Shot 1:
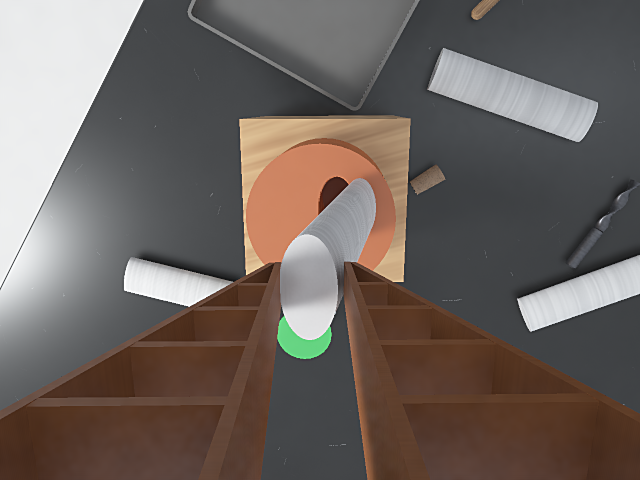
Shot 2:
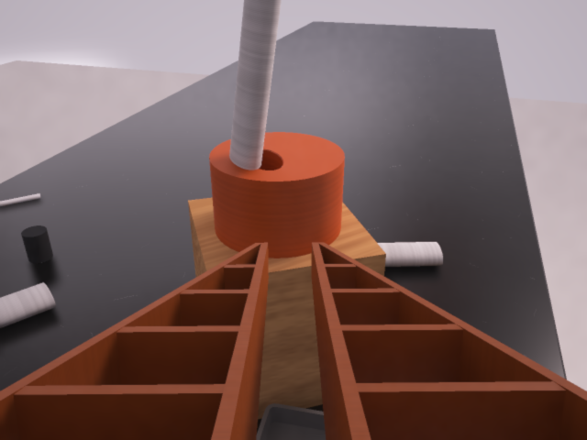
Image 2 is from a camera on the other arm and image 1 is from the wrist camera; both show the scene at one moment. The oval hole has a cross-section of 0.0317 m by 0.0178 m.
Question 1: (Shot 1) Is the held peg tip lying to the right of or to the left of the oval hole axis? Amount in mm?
Right, 11 mm
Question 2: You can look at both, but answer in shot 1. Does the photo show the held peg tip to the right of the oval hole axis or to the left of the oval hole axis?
Right
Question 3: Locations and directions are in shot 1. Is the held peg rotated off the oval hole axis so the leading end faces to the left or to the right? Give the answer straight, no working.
Right
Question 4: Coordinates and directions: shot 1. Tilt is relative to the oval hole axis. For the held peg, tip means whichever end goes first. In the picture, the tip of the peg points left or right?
right
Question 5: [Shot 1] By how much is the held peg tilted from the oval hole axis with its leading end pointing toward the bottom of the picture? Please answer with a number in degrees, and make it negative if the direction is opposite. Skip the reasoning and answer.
0.5
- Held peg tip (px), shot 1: (359, 208)
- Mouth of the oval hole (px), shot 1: (336, 208)
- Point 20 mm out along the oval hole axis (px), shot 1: (335, 217)
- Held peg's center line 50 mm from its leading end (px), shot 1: (344, 231)
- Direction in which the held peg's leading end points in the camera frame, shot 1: [0.20, -0.24, 0.95]
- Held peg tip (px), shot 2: (245, 159)
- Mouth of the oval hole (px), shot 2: (265, 159)
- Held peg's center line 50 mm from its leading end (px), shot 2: (255, 64)
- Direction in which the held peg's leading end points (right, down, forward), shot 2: [-0.14, 0.89, 0.44]
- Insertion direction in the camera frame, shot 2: [0.00, 0.88, 0.47]
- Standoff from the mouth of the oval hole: 1 mm
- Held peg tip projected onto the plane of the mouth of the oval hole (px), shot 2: (245, 161)
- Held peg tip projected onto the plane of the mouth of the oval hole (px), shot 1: (359, 208)
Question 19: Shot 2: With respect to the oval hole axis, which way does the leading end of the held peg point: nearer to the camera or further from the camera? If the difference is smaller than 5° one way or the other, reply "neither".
neither
